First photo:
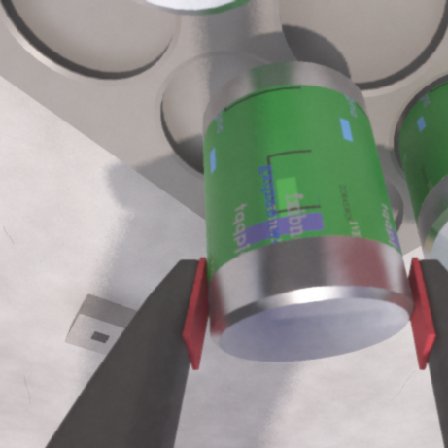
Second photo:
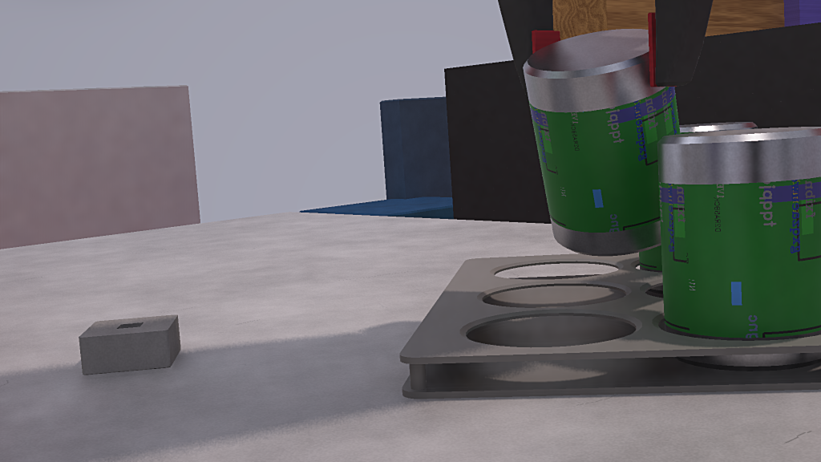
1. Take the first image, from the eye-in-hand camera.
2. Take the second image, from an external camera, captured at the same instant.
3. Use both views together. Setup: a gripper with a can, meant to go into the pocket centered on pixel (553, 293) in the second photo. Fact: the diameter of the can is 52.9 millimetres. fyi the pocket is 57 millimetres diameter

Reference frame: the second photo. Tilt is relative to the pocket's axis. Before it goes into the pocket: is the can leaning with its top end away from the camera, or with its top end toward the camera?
toward
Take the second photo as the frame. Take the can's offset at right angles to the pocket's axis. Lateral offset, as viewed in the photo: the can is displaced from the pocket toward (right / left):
Right
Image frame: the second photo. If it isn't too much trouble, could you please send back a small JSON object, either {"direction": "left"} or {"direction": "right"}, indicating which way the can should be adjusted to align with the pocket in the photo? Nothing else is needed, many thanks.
{"direction": "left"}
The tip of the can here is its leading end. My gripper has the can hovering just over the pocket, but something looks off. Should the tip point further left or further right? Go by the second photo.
Further left.
